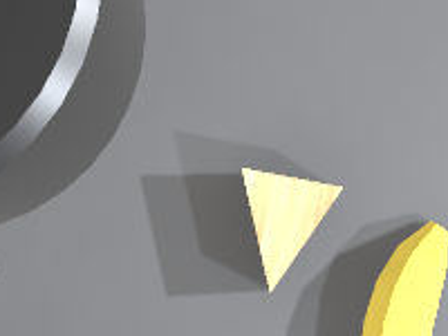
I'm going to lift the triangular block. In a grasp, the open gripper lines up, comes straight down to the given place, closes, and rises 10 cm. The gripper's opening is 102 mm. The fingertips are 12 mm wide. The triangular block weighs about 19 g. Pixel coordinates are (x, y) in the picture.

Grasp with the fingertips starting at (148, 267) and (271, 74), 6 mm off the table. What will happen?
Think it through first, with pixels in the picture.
Way in: clear.
Between the pads: nothing. They close 7 mm to the side of it.
Answer: The fingers miss it, and close on air.
